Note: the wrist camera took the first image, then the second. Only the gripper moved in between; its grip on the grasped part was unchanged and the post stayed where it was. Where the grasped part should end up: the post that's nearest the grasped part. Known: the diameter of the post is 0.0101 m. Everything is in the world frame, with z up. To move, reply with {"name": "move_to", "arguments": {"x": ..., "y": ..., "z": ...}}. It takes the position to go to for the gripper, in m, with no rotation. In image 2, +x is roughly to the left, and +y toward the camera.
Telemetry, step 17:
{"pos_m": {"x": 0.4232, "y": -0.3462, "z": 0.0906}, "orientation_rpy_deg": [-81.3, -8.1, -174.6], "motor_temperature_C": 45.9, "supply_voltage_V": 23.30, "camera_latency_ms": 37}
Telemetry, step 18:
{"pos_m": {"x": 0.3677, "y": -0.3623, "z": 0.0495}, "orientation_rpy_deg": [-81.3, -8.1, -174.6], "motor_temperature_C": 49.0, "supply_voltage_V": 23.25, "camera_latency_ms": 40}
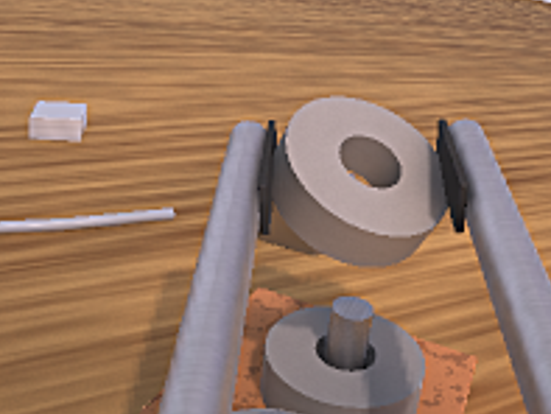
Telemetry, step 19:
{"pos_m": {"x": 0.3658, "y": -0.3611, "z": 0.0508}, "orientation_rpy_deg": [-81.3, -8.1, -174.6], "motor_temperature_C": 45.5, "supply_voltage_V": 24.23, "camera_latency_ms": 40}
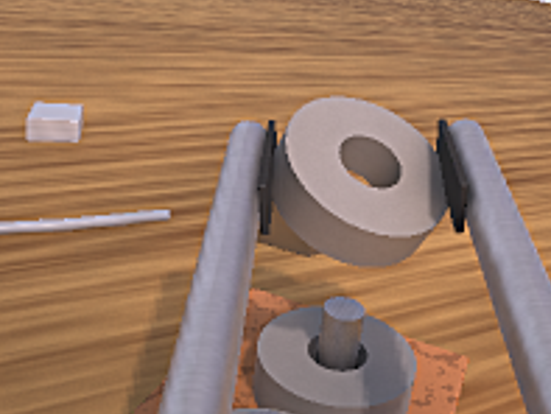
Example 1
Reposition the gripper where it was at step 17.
{"name": "move_to", "arguments": {"x": 0.4232, "y": -0.3462, "z": 0.0906}}
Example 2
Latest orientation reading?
[-81.3, -8.1, -174.6]
